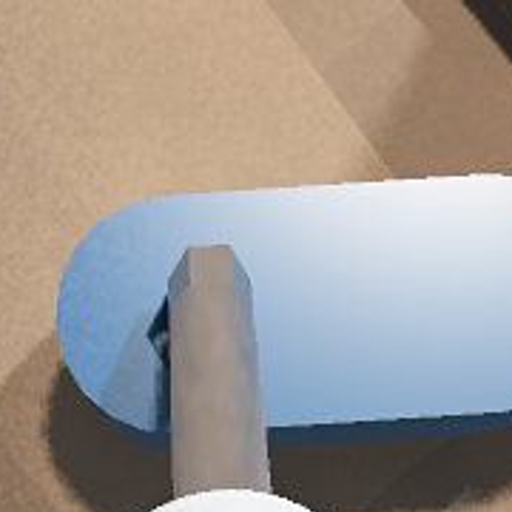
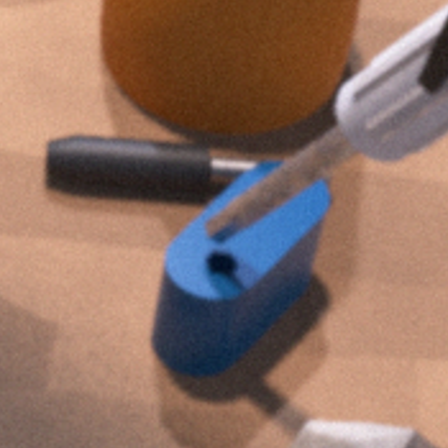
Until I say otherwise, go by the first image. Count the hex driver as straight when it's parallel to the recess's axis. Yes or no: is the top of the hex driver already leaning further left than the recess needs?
no
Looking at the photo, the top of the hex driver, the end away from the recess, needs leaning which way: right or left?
left
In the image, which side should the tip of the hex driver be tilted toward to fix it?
Right
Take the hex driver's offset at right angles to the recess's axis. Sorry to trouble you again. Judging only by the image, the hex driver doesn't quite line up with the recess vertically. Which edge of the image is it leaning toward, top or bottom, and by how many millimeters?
Top, 4 mm
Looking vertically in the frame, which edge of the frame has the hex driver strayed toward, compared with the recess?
The top edge
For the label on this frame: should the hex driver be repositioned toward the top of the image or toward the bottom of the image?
Bottom
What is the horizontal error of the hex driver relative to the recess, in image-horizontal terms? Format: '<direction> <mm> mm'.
right 2 mm
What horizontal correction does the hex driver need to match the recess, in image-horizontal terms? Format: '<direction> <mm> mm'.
left 2 mm
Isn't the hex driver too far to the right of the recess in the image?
Yes
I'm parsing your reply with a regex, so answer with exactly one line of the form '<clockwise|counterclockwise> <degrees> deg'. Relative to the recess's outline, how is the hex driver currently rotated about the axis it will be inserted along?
clockwise 3.8 deg
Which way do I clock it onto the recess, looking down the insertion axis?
Counterclockwise
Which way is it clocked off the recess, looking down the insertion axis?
Clockwise
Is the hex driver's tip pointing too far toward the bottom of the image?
No
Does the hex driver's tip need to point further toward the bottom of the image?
Yes
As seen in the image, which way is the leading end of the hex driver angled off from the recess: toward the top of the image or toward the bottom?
top
